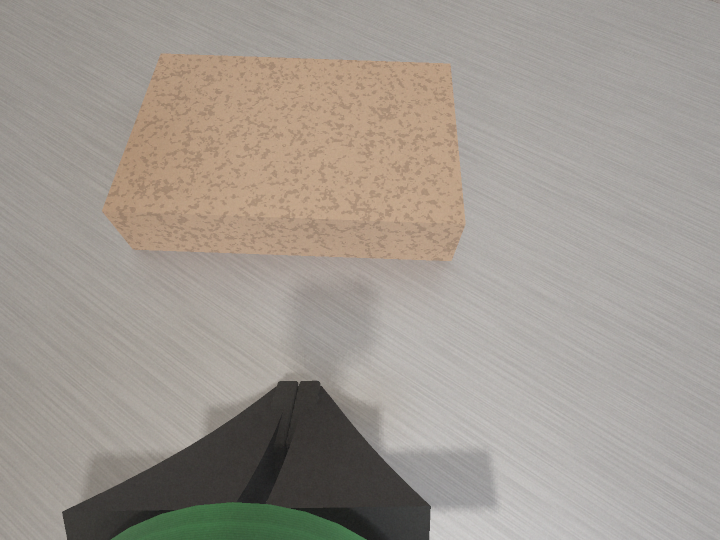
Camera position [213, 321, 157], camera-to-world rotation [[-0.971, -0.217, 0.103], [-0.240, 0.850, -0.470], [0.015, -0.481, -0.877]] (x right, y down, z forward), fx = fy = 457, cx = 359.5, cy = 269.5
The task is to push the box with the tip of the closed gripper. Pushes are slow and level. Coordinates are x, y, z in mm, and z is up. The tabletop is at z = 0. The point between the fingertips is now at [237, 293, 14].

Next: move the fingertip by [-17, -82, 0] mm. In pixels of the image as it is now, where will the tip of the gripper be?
[404, 202]

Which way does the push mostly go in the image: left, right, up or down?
up

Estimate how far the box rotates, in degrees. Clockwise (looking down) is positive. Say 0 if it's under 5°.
-16
